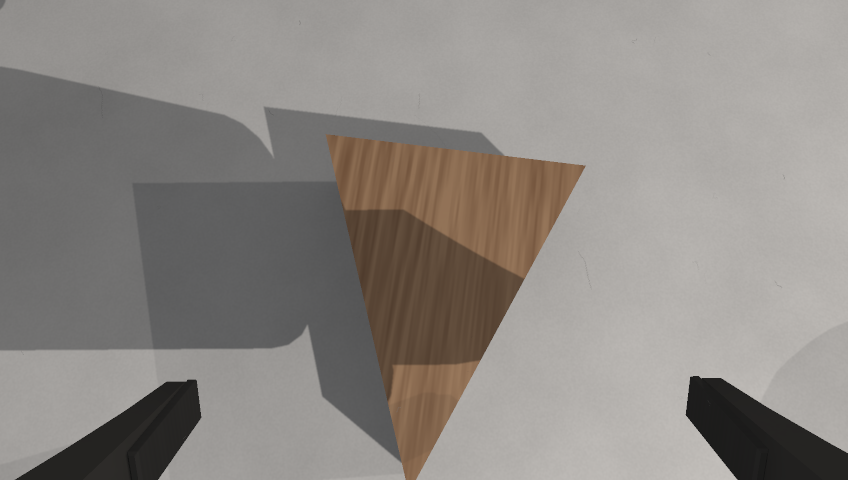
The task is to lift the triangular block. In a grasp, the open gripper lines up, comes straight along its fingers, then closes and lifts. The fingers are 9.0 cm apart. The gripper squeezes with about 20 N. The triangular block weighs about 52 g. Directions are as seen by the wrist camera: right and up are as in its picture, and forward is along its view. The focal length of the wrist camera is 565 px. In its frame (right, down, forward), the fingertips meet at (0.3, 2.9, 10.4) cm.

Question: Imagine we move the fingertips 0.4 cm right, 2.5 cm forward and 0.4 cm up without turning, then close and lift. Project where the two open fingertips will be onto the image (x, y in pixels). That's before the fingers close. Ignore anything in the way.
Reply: (263, 351) and (654, 349)

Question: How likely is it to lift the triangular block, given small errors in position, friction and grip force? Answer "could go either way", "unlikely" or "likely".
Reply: could go either way
